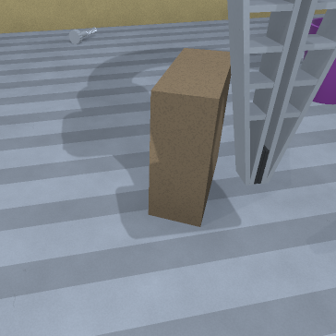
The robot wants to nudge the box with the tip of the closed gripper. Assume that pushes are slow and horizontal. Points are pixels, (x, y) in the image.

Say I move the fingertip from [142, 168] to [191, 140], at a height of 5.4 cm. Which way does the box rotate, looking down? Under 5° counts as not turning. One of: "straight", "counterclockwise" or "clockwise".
counterclockwise
